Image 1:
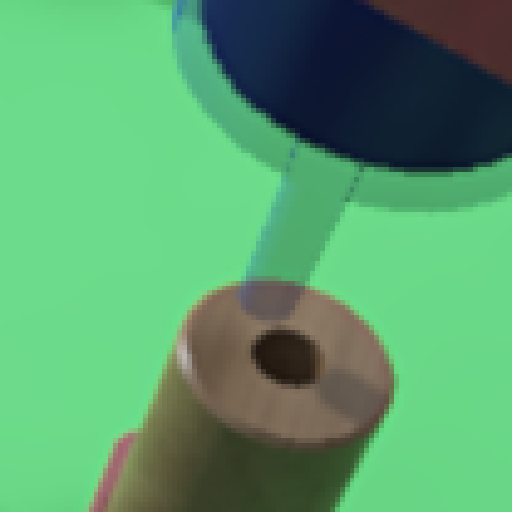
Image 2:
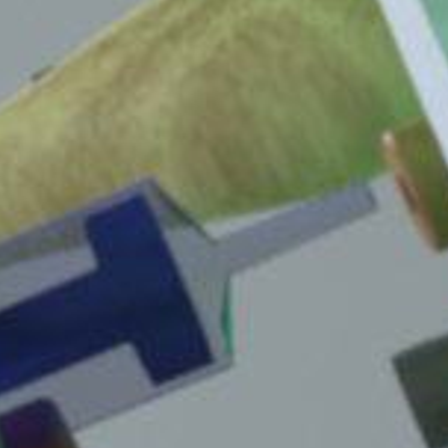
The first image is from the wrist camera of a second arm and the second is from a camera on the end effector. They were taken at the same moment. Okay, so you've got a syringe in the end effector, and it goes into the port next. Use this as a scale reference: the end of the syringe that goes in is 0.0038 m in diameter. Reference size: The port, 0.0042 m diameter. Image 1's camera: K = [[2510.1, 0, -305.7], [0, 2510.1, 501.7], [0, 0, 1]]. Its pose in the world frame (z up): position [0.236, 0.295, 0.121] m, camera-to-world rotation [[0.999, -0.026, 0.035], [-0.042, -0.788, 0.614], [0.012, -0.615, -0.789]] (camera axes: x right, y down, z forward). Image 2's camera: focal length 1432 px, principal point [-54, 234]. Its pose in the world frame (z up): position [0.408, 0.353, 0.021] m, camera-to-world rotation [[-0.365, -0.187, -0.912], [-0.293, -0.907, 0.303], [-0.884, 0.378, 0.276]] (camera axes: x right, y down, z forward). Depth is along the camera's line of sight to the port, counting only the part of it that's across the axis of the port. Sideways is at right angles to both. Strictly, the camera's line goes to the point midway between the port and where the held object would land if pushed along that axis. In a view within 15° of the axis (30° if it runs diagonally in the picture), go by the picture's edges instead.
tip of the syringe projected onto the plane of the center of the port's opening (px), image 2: [399, 183]
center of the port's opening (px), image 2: [407, 194]
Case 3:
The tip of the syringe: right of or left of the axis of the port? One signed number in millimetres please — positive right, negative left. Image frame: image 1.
-2.4
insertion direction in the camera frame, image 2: [0.90, -0.40, -0.18]
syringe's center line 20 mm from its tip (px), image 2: [172, 279]
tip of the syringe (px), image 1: [265, 301]
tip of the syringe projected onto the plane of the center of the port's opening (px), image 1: [251, 333]
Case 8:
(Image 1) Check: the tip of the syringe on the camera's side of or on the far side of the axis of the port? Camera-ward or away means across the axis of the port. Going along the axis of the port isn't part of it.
far side
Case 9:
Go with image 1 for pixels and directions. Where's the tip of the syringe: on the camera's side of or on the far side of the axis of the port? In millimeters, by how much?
0.6 mm to the far side
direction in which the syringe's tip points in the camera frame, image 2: [0.90, -0.40, -0.18]
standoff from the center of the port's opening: 2.7 mm
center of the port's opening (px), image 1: [288, 357]
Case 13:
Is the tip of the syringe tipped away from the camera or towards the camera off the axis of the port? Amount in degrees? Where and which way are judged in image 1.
0°
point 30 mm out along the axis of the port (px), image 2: [106, 321]
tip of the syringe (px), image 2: [371, 195]
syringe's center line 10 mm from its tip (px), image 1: [322, 173]
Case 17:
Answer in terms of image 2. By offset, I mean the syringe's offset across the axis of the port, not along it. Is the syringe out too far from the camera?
Yes
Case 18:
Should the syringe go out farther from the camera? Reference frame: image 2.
No
